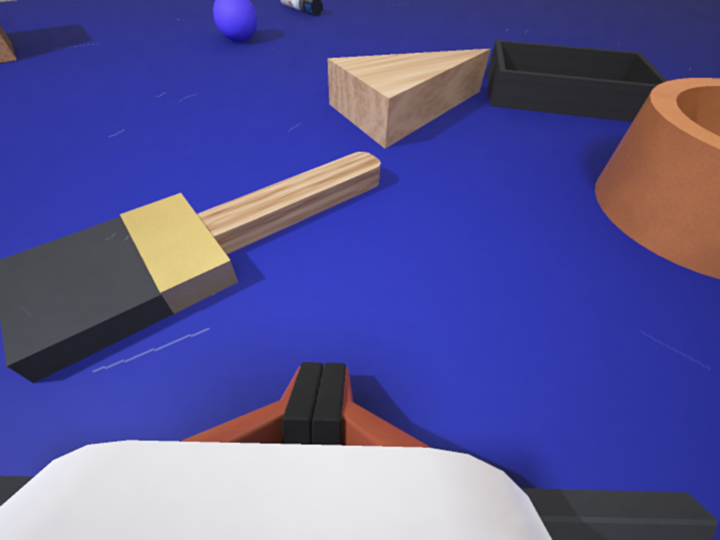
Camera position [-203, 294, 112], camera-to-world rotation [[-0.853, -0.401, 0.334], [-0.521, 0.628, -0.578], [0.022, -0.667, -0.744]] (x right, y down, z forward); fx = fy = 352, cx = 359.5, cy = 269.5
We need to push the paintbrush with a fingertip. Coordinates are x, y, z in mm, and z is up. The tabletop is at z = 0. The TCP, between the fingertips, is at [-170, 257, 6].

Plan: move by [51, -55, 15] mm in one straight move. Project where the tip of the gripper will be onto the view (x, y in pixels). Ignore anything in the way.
[297, 197]

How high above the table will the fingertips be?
21 mm

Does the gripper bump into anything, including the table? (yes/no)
no
